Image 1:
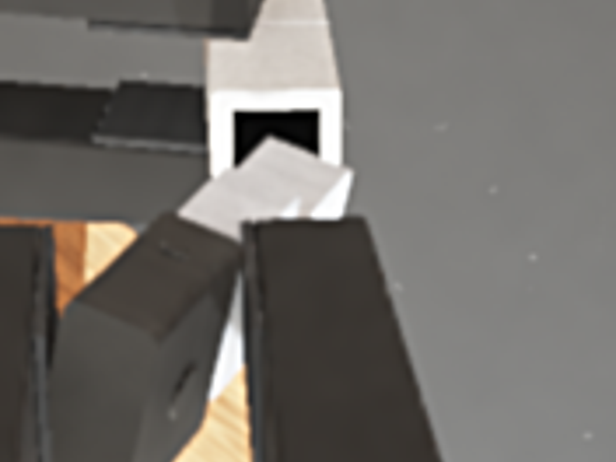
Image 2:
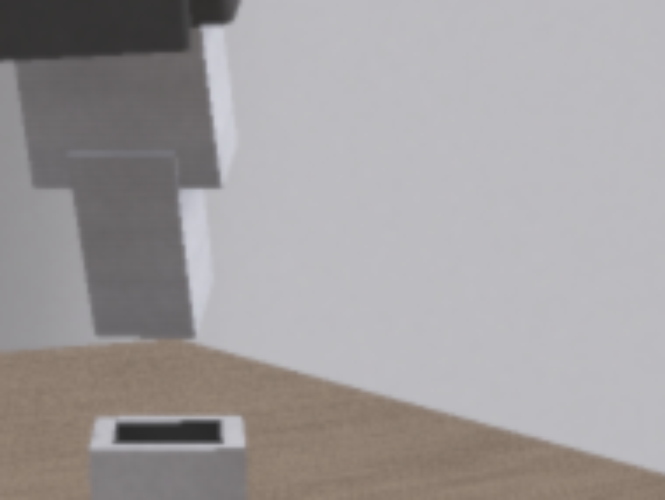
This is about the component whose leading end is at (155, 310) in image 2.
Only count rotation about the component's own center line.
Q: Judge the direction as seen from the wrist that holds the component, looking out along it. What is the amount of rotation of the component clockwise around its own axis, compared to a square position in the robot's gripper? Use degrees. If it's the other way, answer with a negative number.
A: +13.2

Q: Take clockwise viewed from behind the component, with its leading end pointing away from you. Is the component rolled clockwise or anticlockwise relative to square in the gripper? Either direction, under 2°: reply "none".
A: Clockwise

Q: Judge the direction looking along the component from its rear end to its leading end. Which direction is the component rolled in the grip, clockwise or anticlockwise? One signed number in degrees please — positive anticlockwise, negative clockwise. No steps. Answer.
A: -13.2
